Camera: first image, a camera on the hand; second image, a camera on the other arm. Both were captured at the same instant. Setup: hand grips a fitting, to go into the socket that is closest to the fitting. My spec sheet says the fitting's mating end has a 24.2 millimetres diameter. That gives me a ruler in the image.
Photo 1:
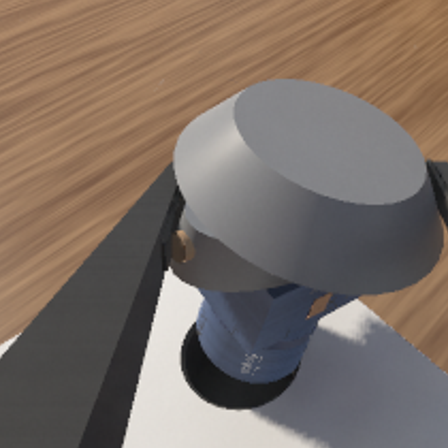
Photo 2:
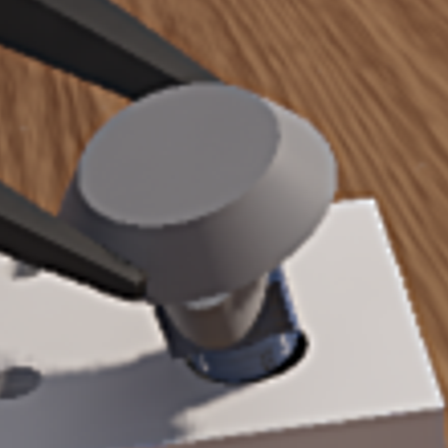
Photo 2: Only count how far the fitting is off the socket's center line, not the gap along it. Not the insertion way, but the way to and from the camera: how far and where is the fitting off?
2.1 mm too close to the camera

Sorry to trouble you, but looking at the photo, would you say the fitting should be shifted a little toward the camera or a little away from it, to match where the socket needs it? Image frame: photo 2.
away

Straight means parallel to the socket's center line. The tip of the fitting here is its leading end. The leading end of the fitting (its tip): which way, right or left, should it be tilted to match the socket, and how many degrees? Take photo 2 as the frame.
Left, 8°

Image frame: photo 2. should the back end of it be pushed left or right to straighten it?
right

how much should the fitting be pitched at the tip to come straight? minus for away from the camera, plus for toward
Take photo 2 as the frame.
+16°

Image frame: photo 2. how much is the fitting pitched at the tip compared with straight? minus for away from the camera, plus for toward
-16°
